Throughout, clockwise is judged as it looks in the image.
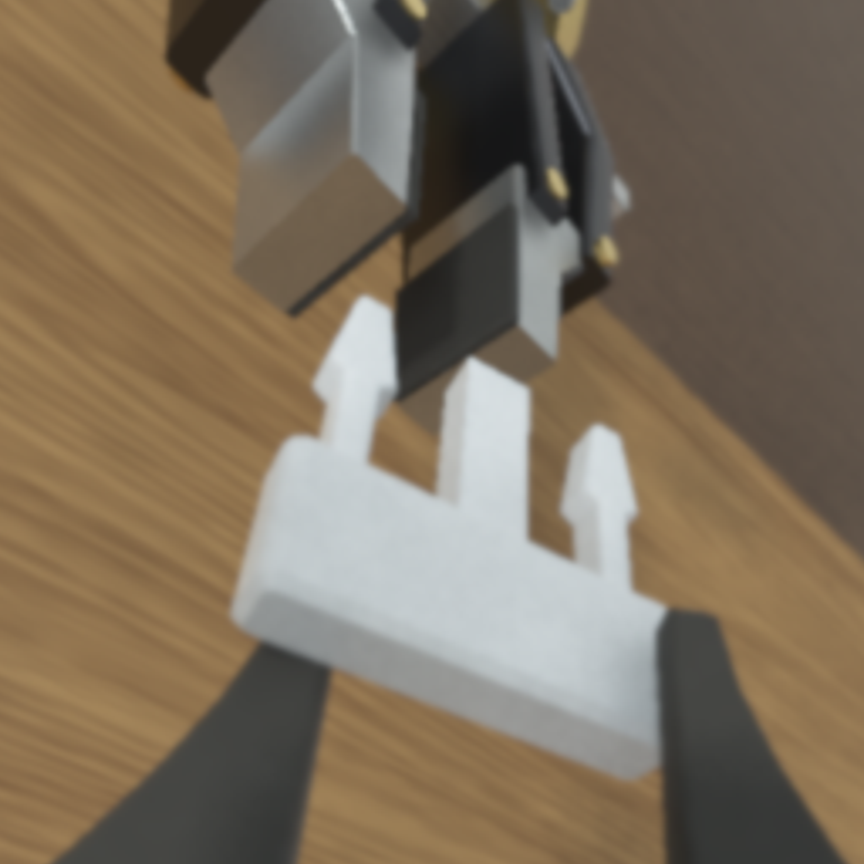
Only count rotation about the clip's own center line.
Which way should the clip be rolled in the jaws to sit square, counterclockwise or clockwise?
counterclockwise

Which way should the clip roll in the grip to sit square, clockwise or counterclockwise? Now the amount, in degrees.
counterclockwise, 25.3°
